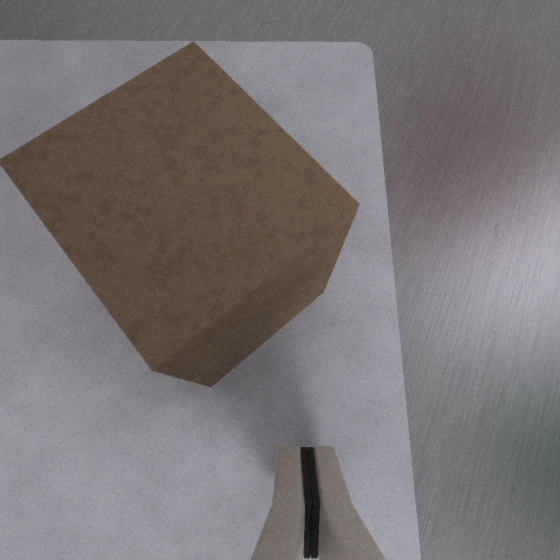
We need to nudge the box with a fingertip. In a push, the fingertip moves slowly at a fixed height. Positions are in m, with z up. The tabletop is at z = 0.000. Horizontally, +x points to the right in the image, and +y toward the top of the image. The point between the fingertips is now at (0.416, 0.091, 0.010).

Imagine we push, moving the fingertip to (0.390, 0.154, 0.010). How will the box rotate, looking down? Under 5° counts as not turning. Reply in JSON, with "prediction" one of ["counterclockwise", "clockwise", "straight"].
{"prediction": "straight"}
